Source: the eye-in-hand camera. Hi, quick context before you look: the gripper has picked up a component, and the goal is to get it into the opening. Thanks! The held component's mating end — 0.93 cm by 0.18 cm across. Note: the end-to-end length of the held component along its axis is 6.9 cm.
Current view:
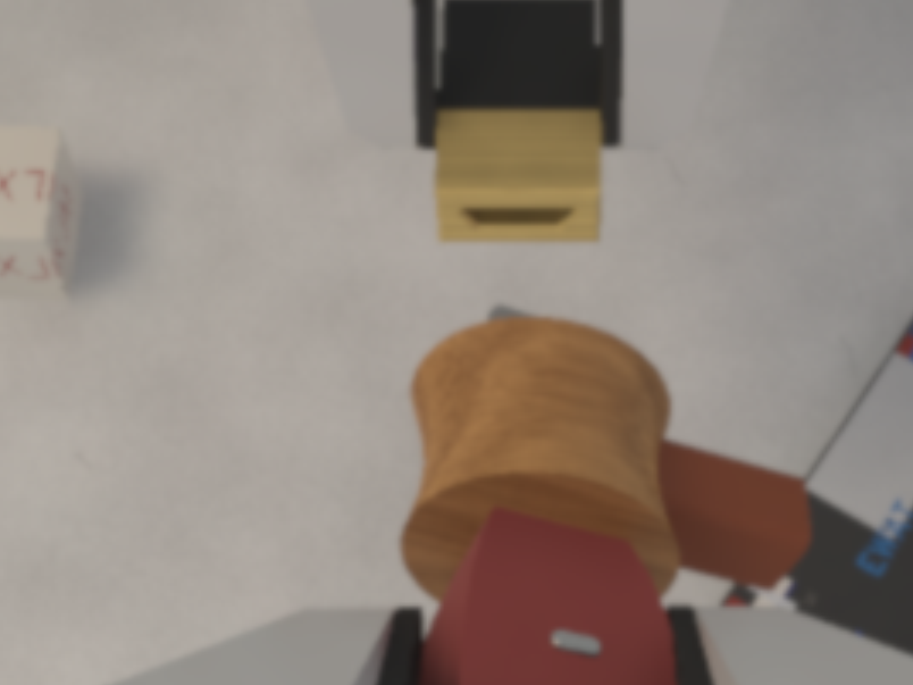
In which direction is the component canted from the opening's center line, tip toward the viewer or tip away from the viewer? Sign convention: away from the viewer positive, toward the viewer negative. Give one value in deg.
6.9

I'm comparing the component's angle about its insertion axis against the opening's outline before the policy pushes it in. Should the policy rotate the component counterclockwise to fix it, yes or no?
Yes.

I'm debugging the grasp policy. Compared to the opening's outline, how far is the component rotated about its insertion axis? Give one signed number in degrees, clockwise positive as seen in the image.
21.9°

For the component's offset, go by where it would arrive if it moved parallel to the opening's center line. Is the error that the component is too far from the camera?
No

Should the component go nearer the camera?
No
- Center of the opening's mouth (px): (518, 218)
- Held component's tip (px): (542, 325)
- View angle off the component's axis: 43.2°
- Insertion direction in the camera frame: [0.00, -0.88, 0.48]
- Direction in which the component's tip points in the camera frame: [0.01, -0.81, 0.58]
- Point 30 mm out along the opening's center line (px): (515, 511)
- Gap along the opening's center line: 18.9 mm
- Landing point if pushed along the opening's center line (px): (542, 143)
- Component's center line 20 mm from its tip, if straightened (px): (541, 549)
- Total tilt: 6.9°
